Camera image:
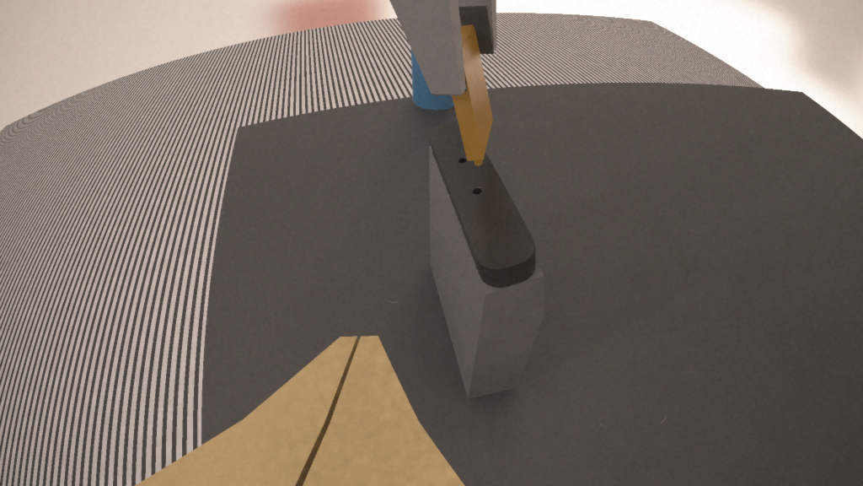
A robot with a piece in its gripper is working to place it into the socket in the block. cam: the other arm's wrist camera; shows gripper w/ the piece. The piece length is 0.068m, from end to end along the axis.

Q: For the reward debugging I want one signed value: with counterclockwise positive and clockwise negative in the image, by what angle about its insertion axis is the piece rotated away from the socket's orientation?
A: -25°
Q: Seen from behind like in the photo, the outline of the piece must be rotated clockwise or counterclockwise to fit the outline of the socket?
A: counterclockwise
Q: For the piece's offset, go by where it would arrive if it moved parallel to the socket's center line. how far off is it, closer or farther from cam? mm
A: farther, 8 mm
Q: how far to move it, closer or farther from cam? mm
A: closer, 8 mm
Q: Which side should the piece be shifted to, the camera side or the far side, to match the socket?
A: The camera side, 8 mm.
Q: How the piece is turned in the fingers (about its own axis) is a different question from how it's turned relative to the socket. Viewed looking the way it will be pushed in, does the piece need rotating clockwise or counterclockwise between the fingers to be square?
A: clockwise
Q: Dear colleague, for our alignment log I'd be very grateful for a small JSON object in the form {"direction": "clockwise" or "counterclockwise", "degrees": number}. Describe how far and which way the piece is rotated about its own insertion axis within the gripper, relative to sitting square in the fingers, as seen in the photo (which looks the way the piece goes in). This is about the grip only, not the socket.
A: {"direction": "counterclockwise", "degrees": 11}
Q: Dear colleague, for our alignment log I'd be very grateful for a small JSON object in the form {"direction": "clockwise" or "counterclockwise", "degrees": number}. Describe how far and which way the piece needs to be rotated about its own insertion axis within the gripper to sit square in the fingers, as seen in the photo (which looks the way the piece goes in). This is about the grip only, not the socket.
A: {"direction": "clockwise", "degrees": 11}
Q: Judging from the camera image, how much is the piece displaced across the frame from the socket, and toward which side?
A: 10 mm toward the right
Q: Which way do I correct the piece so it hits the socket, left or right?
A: left
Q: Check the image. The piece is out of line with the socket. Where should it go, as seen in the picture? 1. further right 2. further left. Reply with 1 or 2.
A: 2
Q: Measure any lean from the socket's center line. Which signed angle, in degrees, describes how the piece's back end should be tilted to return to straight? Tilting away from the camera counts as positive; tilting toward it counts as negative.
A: -2°
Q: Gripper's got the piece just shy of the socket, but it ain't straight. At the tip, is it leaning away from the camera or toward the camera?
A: Toward
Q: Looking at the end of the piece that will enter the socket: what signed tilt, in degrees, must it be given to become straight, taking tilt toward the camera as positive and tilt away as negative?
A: -2°
